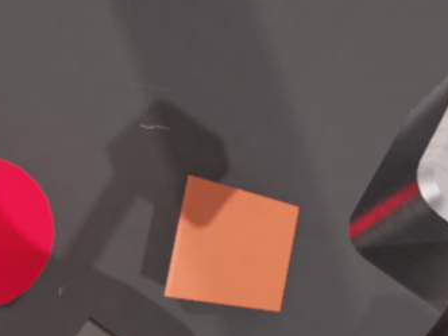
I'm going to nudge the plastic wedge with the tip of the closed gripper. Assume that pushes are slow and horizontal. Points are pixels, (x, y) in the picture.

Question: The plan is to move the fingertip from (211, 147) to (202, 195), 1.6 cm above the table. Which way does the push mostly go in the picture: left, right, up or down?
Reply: down

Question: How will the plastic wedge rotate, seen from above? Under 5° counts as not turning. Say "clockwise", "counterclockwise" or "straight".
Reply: counterclockwise
